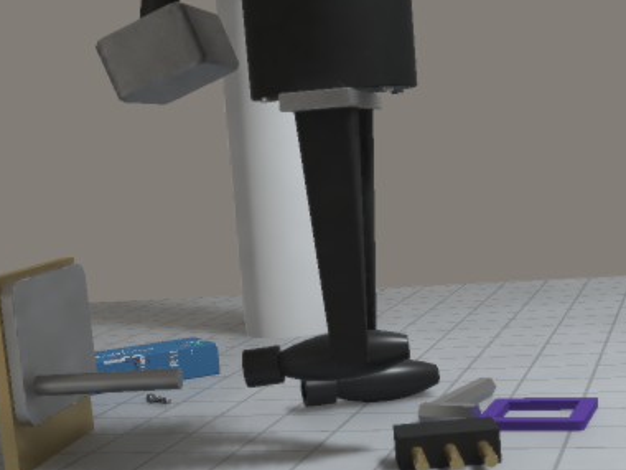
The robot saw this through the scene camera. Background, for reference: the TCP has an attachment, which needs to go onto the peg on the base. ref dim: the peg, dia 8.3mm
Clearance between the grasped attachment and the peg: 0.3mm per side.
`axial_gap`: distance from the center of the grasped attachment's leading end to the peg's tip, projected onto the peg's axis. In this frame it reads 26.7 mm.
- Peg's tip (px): (179, 378)
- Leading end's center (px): (246, 369)
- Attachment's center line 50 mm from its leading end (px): (374, 351)
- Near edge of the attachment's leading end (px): (242, 369)
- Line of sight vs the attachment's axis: 80°
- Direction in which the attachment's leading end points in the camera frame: [-0.98, 0.13, 0.12]
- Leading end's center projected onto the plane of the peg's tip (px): (179, 372)
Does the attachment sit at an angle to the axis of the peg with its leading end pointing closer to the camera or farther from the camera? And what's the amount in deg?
Closer, 4°
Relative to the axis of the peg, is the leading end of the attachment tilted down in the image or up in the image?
Down
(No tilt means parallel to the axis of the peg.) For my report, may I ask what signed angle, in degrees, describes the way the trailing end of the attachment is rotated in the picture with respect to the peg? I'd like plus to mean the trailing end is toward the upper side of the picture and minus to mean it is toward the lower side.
+5°
